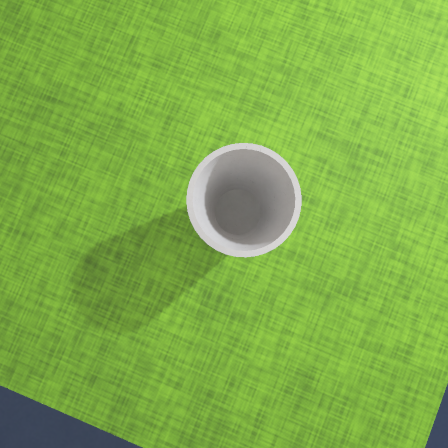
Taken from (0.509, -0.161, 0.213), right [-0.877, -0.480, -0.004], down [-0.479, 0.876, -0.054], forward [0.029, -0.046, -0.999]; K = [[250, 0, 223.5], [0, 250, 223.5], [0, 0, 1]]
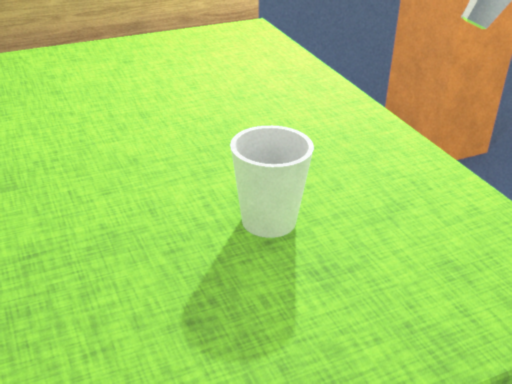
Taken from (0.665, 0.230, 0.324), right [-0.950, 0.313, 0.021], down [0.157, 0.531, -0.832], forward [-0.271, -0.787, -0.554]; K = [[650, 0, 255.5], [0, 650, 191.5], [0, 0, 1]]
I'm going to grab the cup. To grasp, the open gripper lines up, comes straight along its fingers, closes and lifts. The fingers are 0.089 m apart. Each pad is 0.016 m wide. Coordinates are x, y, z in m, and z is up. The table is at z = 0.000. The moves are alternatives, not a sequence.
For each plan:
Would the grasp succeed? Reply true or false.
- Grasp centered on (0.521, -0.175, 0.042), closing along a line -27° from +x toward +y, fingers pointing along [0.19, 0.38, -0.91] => true
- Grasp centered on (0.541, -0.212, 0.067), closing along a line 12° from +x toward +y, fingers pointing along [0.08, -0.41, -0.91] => false
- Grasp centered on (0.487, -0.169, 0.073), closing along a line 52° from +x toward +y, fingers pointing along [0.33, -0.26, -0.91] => false
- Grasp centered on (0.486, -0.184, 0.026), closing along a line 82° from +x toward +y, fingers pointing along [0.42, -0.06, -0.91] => false
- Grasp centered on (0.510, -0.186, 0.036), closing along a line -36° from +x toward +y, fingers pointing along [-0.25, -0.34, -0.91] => true
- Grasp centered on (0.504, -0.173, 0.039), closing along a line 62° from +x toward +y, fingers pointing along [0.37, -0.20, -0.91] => true
